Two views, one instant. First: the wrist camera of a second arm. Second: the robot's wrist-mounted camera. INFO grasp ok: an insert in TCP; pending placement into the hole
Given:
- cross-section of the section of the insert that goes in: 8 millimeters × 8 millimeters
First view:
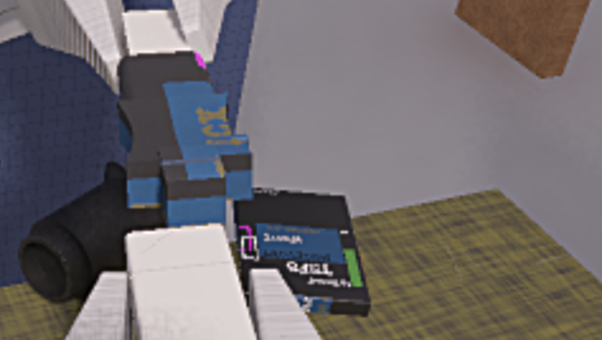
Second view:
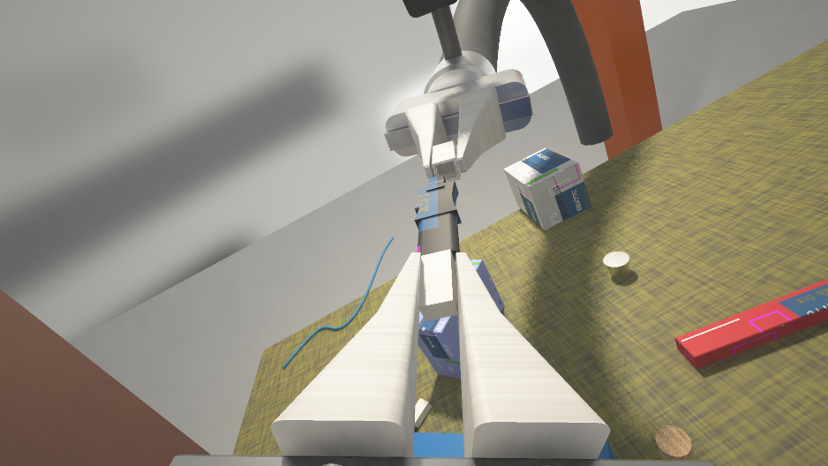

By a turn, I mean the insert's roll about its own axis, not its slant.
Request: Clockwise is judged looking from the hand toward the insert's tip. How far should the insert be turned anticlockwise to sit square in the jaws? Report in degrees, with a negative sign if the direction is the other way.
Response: -17

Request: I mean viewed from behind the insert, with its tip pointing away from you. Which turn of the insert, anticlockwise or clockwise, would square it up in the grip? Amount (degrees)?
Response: 17° clockwise

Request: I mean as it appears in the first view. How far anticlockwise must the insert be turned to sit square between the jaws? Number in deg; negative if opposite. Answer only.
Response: 17
